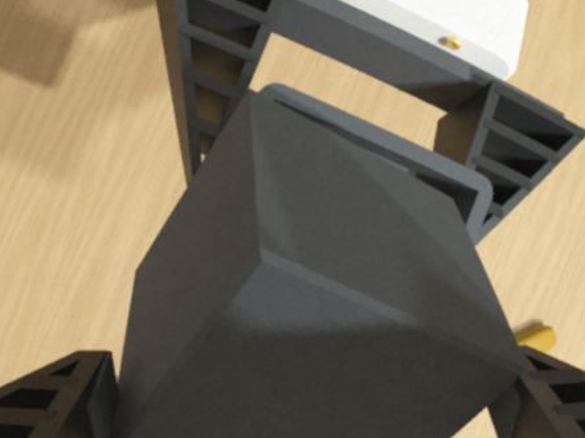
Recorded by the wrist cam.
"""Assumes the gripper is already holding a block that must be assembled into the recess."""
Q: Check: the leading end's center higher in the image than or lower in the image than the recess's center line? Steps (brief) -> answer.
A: Leading end at (291, 232), recess at (337, 254)
Gap along the axis ≈ 16.6 mm
Pushed straight in, it lands at (278, 225)
Its miss has a component of 29.3 px toward the top of the picture
Scale that way ≈ 4.46 px/mm
Offset = 29.3 / 4.46 = 6.6 mm
Final answer: Higher
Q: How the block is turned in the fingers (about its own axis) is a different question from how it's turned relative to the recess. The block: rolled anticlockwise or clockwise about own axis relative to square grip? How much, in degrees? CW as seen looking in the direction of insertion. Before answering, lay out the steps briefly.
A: Across its leading end, its midline runs from (192, 186) to (379, 274)
Square in the fingers, that would run from (179, 238) to (400, 227)
So it's rolled about 33° clockwise
Final answer: Clockwise, 33 degrees
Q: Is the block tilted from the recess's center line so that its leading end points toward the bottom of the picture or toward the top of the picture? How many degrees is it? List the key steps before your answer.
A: Leading end at (291, 232)
30 mm back along its center line: (304, 338)
If it were straight, that would be at (323, 250)
The difference has a component of 92.3 px toward the bottom of the picture
At about 6.12 px/mm, that's 92.3 / 6.12 = 15.1 mm
Its rear end leans asin(15.1 / 30) = 30° that way, so its leading end points toward the top of the picture
Final answer: Up, 30 degrees
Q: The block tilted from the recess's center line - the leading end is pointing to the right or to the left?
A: Right
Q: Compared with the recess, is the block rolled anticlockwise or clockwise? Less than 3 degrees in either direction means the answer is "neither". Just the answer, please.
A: Clockwise
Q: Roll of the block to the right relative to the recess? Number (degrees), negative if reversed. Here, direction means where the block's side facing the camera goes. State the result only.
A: 6
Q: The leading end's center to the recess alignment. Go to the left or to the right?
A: Right
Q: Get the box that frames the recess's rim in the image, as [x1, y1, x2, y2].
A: [183, 98, 479, 397]
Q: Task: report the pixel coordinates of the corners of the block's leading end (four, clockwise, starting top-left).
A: (251, 92), (444, 197), (321, 341), (142, 266)
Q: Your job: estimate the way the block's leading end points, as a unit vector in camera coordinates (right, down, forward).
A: [-0.02, -0.57, 0.82]
